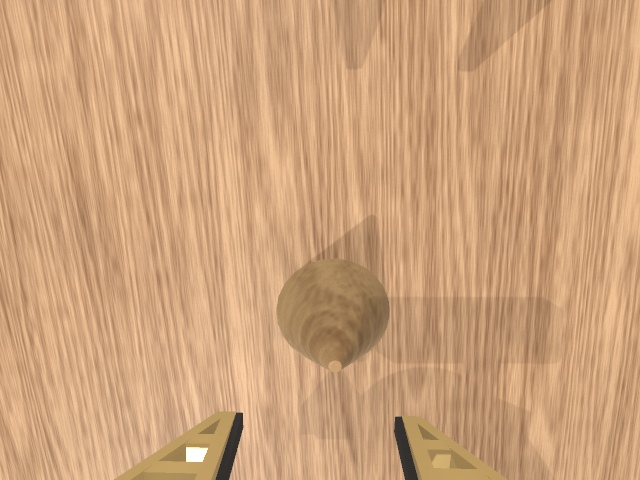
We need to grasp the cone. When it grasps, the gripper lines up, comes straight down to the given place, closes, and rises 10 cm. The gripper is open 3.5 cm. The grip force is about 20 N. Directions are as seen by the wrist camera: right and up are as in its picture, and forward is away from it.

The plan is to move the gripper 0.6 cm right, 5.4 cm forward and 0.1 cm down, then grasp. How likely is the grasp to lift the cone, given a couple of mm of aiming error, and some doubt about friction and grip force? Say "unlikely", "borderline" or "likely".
borderline

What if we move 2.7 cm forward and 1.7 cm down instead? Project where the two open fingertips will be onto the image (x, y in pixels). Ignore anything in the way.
(258, 442) and (379, 446)
